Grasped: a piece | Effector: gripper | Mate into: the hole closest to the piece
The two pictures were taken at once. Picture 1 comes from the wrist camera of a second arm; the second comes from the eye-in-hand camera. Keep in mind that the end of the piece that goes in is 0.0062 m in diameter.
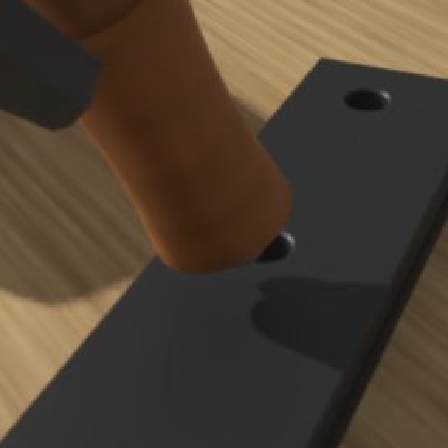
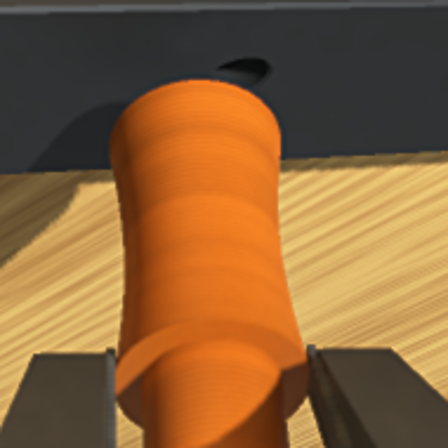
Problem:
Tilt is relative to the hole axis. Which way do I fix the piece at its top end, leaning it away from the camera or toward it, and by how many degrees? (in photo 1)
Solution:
Away from the camera, 11°
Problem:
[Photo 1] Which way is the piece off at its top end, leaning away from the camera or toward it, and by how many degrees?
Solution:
Toward the camera, 11°
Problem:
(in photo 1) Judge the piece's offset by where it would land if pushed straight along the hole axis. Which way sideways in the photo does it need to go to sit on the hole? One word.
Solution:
right
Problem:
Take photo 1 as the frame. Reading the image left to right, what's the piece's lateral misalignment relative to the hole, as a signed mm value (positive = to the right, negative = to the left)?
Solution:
-2.8 mm
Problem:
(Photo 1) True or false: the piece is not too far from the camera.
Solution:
True
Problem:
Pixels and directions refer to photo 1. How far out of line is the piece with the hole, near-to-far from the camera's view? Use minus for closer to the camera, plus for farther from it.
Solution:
-5.6 mm
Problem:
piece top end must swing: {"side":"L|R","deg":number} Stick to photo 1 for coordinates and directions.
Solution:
{"side":"R","deg":20}
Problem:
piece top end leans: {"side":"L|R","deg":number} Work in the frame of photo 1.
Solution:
{"side":"L","deg":20}
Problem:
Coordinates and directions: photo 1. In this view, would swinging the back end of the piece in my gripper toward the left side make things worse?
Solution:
Yes
